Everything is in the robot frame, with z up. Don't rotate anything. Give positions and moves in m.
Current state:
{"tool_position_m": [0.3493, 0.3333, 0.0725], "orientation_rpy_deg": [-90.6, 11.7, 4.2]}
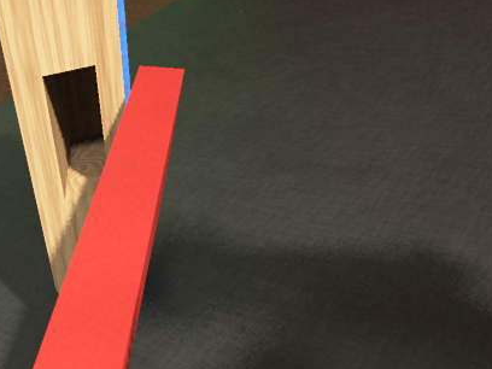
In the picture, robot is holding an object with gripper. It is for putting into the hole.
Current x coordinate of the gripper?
0.3493
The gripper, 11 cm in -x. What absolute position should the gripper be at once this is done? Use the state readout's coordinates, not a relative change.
[0.2393, 0.3333, 0.0725]
